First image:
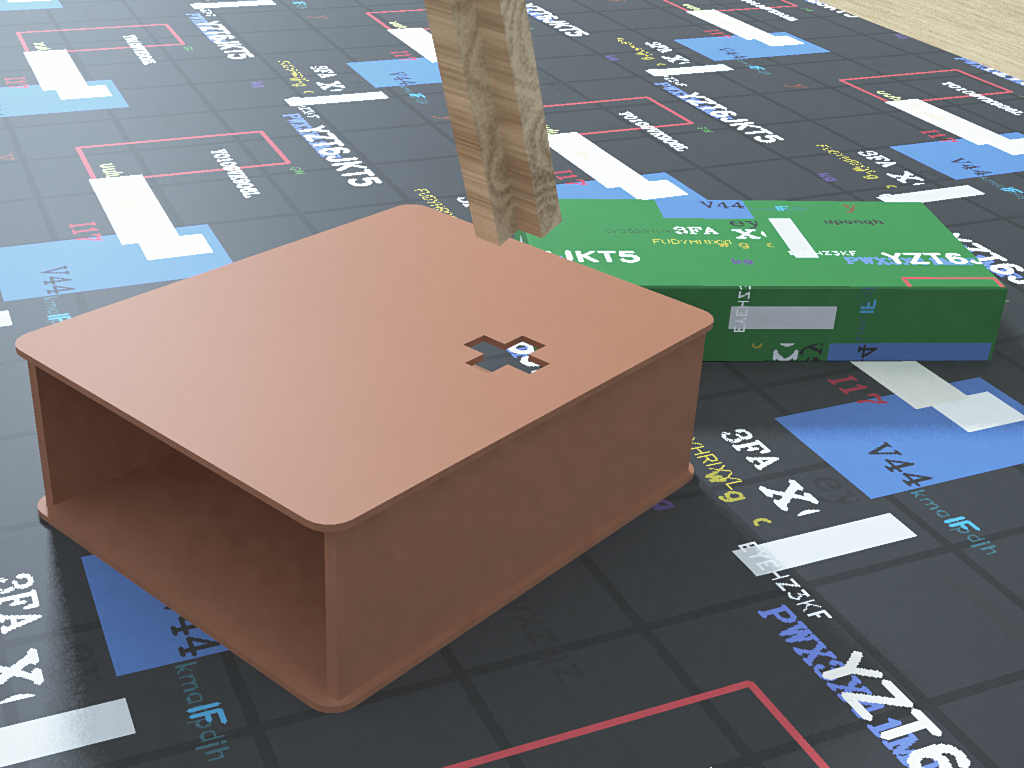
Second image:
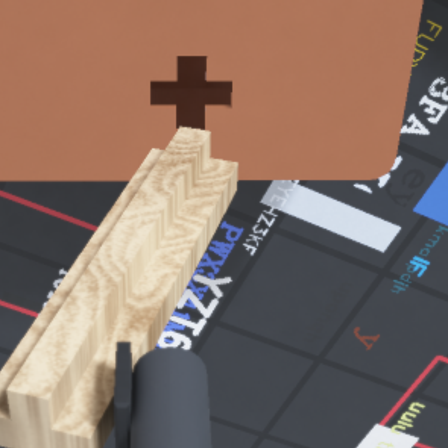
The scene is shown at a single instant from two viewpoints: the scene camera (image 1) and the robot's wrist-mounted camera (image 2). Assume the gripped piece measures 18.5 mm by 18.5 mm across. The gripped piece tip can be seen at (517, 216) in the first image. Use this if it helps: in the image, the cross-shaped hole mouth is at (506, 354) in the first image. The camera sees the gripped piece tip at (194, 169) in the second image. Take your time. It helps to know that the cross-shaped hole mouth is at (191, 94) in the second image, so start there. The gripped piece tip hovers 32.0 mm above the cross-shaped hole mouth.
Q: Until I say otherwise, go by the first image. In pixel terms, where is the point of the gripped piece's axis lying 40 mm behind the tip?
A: (483, 41)

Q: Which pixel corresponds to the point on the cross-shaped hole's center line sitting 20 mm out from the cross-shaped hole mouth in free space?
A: (510, 268)

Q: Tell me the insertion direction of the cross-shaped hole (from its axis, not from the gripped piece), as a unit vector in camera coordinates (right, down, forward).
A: [-0.05, 0.88, 0.47]

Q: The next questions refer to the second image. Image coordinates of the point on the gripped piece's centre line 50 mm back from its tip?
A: (110, 310)

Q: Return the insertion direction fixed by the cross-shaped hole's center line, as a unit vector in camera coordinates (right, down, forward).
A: [-0.02, -0.66, 0.75]

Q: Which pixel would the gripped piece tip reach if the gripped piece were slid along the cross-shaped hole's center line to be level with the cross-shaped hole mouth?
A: (190, 99)

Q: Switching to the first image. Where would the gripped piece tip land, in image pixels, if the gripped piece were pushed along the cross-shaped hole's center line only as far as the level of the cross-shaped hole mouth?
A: (509, 356)

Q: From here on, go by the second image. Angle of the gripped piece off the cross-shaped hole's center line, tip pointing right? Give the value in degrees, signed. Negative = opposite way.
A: 19

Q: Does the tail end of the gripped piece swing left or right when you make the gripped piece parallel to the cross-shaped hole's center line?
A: Right

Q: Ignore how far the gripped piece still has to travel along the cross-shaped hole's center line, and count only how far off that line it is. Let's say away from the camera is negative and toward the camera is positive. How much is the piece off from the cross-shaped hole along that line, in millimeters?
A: -1.1 mm

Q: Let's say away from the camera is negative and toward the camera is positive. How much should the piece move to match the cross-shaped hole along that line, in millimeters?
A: +1.1 mm
